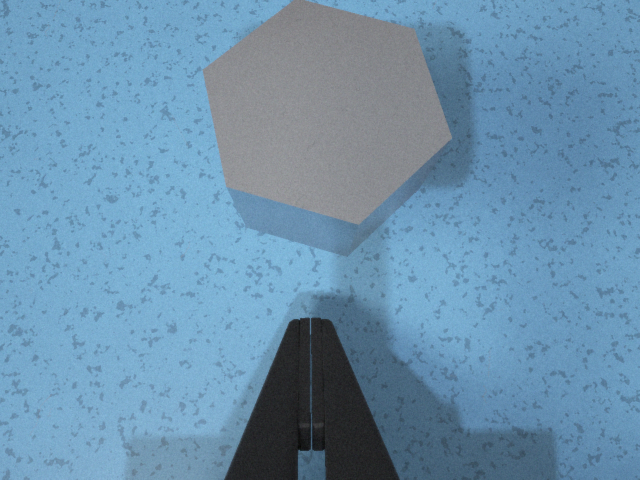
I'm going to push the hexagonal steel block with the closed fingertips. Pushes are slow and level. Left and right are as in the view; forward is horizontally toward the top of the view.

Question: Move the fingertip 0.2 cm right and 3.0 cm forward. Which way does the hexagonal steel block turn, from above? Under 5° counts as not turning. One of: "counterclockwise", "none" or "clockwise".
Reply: none

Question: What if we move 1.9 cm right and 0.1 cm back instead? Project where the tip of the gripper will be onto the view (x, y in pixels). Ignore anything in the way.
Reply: (392, 333)

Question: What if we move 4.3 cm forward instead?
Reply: (311, 160)
